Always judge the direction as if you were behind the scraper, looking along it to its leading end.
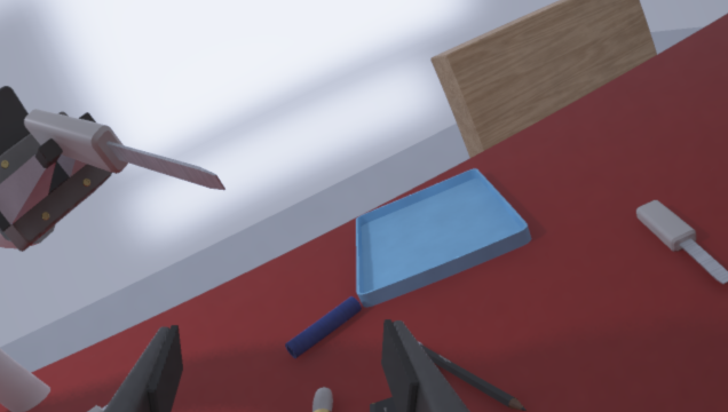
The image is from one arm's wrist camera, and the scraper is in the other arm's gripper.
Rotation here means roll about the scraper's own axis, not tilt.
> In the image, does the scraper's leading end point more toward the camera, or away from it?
Toward

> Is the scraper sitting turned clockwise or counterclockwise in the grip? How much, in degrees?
Clockwise, 12°

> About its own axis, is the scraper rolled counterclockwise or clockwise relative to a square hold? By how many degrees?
Clockwise, 12°
